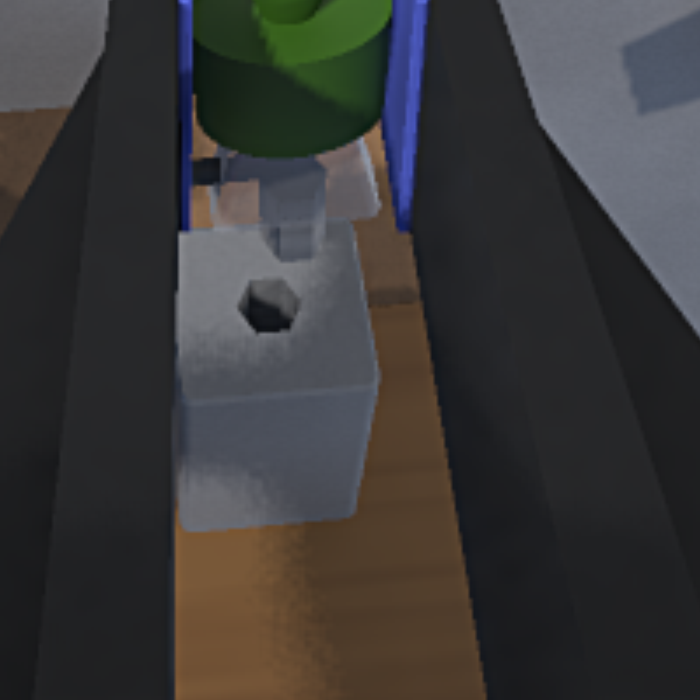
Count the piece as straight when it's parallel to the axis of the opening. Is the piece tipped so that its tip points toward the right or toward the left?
Its tip points toward the right.
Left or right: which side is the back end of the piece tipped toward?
Left
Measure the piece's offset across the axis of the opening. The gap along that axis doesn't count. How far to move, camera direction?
2.6 mm toward the camera.
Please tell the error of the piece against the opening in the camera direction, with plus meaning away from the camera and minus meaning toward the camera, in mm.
+2.6 mm
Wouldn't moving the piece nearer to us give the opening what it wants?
Yes
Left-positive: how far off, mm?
-1.7 mm
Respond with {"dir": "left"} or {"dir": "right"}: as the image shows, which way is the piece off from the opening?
{"dir": "right"}
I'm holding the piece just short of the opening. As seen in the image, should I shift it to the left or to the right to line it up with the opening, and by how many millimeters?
To the left, 1.7 mm
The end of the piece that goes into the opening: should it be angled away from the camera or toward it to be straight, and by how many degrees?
Toward the camera, 2°
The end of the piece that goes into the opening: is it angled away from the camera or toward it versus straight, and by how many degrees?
Away from the camera, 2°
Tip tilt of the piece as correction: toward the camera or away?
As correction, the tip should be tilted 2° toward the camera.
